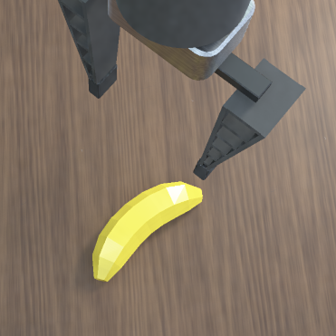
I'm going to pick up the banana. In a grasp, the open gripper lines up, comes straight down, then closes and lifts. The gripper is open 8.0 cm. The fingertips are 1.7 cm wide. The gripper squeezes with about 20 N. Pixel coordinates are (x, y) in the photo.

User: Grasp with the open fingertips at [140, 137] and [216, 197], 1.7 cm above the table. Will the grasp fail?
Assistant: Yes.
